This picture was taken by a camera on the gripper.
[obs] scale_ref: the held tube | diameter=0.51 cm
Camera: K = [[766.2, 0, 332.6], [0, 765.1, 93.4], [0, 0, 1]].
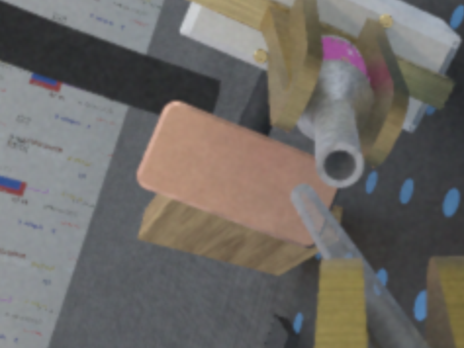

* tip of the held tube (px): [303, 196]
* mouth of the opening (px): [339, 165]
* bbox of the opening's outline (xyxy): [323, 149, 356, 180]
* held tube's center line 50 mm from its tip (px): [352, 273]
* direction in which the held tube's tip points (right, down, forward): [-0.18, -0.08, 0.98]
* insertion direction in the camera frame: [-0.04, -0.28, 0.96]
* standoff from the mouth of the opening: 5.6 mm
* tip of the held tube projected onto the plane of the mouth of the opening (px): [303, 185]
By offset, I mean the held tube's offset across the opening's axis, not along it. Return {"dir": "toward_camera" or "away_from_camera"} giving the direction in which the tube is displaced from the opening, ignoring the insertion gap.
{"dir": "away_from_camera"}
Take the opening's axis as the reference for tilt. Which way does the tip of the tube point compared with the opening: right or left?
Left
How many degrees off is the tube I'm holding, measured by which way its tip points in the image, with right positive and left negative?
-9°
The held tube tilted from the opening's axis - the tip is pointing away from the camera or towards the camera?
away
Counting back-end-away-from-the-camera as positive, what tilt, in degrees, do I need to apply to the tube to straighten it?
11 degrees
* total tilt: 14°
